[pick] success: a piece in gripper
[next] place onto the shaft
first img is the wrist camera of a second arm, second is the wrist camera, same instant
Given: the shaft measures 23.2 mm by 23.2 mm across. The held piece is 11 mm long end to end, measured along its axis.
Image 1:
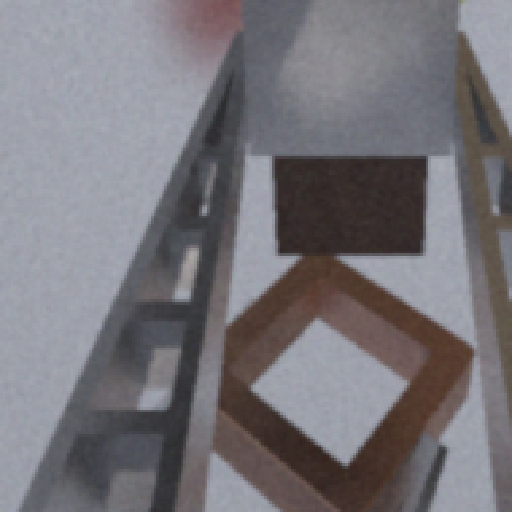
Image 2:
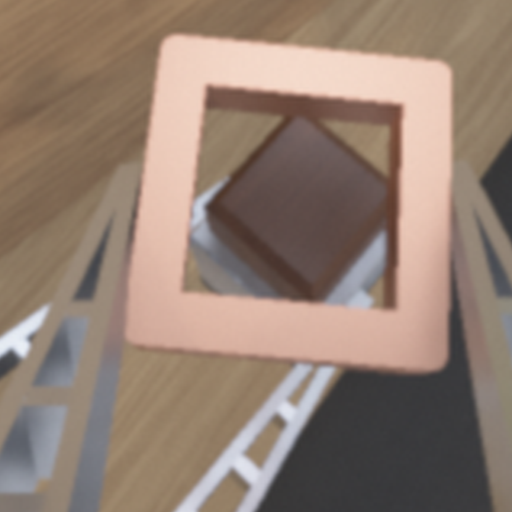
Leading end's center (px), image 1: (331, 360)
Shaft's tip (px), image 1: (350, 211)
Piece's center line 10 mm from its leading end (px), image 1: (328, 400)
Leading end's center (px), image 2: (290, 210)
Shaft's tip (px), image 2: (305, 196)
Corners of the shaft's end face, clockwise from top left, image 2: (299, 114), (390, 190), (312, 284), (219, 201)
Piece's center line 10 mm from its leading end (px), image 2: (296, 194)
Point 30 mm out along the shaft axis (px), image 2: (312, 140)
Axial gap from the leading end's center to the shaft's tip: 25.6 mm
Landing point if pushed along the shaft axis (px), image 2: (287, 248)
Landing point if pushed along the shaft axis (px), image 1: (330, 247)
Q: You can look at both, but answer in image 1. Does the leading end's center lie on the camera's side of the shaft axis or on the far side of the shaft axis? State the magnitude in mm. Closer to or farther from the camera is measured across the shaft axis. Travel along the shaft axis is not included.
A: 8.0 mm to the camera's side
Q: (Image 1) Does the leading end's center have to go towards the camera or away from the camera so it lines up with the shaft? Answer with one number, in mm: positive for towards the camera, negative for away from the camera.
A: -8.0
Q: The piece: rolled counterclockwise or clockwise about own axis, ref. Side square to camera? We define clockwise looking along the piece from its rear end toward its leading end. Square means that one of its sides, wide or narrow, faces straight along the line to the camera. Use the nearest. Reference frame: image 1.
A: Counterclockwise
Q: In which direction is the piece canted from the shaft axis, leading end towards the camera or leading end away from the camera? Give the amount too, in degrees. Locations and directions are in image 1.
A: 1° towards
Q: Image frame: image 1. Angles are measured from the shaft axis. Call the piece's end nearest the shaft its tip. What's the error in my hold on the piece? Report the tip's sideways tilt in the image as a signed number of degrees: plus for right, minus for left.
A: 4°
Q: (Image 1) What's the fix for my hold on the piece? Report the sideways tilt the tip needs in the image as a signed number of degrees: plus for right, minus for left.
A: -4°
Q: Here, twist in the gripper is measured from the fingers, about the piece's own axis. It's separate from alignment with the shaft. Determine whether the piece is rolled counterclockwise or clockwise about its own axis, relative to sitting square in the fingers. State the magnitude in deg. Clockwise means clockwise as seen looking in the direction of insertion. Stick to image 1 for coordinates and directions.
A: 5° clockwise
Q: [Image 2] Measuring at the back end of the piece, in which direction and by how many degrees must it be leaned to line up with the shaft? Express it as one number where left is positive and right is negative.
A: +3°
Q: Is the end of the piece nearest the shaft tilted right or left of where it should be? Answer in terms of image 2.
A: left
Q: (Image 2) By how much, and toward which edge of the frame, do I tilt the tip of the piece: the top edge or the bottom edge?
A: 2° toward the bottom edge
